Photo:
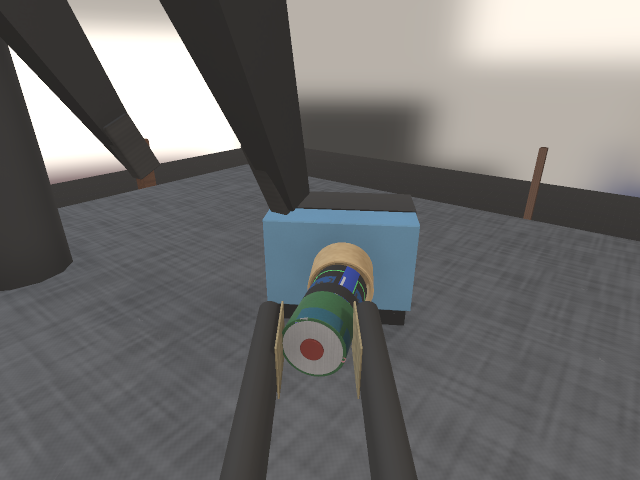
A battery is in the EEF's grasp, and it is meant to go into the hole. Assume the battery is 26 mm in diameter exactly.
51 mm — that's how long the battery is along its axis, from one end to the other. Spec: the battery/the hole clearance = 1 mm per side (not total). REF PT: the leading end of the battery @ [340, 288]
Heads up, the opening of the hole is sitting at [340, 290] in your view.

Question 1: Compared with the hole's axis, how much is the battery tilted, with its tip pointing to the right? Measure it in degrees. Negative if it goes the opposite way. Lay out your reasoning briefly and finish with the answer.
Tip at [340, 288]
50 mm back along its center line: [312, 348]
If it were straight, that would be at [333, 356]
The difference has a component of 21.5 px to the left
At about 2.69 px/mm, that's 21.5 / 2.69 = 8.0 mm
Its back end leans asin(8.0 / 50) = 9° that way, so its tip points to the right
Answer: 9
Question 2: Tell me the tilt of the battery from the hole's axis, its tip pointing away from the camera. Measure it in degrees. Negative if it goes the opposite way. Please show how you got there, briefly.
If it were straight, the battery would be seen about 30° from end-on
It's seen about 29° from end-on
Its back end leans 30 - 29 = 1° nearer to the camera, so its tip points further from the camera
Answer: 1
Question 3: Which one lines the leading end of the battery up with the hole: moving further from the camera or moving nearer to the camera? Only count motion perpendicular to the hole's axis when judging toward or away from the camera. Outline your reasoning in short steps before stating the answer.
Tip at [340, 288], hole at [340, 290]
Gap along the axis ≈ 2.1 mm
Pushed straight in, it lands at [340, 286]
Its miss has a component of 3.7 px nearer to the camera
Scale that way ≈ 1.77 px/mm
Offset = 3.7 / 1.77 = 2.1 mm
Answer: further
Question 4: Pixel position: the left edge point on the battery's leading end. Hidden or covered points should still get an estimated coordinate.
[314, 283]
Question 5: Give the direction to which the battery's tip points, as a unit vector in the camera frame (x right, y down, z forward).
[0.26, -0.36, 0.90]
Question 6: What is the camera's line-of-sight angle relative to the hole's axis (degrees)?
30 degrees
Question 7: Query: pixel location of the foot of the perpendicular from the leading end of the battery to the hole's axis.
[340, 292]
